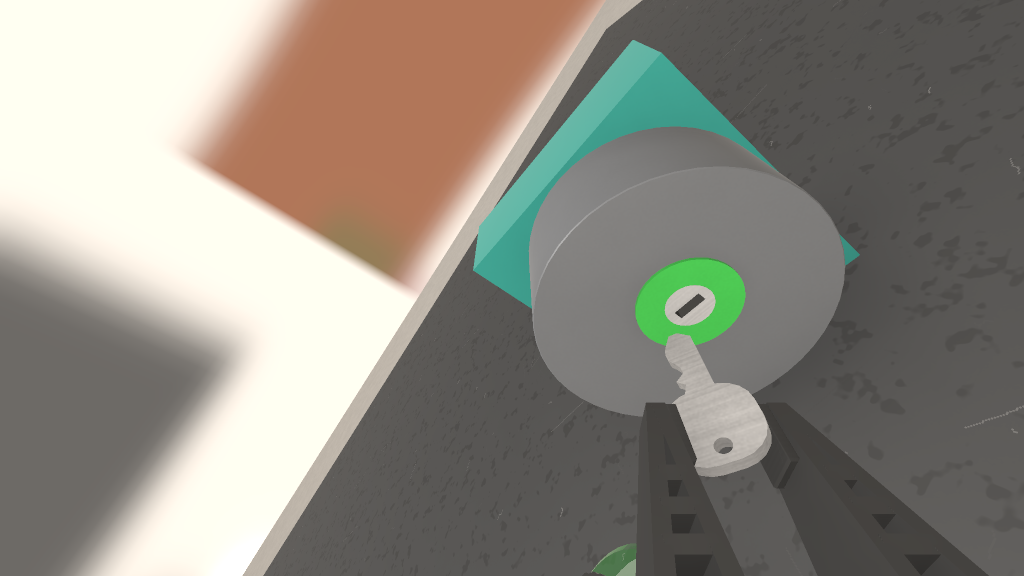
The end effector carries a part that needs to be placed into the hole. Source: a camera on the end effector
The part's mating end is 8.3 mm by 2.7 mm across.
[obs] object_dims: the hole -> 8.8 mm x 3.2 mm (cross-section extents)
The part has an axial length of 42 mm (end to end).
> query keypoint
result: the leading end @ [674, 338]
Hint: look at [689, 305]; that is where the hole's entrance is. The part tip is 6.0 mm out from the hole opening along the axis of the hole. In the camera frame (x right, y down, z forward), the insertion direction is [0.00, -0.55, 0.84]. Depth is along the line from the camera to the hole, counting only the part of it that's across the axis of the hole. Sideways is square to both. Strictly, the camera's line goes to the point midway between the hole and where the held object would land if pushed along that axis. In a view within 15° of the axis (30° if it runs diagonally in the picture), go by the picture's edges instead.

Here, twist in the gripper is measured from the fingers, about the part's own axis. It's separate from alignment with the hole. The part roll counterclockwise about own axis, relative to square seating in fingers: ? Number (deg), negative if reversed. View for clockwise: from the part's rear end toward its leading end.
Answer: 30

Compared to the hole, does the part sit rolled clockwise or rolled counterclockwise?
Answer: clockwise

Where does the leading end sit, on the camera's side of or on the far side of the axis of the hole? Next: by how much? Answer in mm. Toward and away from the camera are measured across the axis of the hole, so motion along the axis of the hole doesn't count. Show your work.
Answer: Leading end at [674, 338], hole at [689, 305]
Gap along the axis ≈ 6.0 mm
Pushed straight in, it lands at [668, 325]
Its miss has a component of 9.1 px away from the camera
Scale that way ≈ 2.63 px/mm
Offset = 9.1 / 2.63 = 3.5 mm
Answer: far side, 3.5 mm
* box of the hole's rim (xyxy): [674, 293, 705, 318]
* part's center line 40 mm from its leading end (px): [728, 457]
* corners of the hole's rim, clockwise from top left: [674, 312], [698, 293], [705, 298], [681, 318]
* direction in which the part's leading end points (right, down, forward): [0.00, -0.55, 0.84]
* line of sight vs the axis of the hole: 40 degrees
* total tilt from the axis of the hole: 0 degrees
